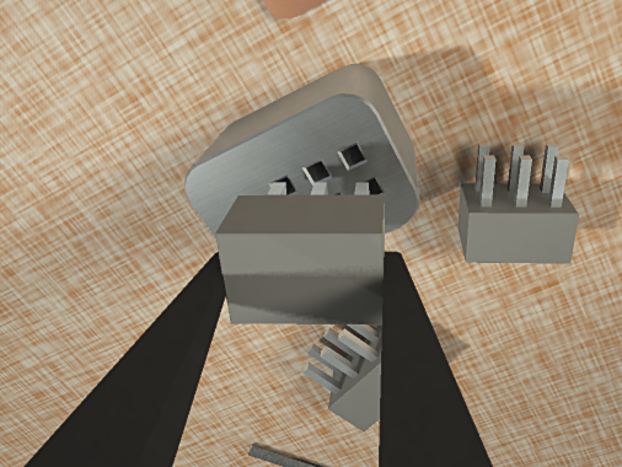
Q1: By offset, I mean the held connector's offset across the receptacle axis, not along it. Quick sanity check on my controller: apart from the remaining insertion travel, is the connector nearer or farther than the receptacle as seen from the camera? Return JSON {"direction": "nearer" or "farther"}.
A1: {"direction": "farther"}
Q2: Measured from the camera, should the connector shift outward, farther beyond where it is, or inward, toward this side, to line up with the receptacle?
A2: Inward
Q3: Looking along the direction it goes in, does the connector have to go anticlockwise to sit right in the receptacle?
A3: Yes
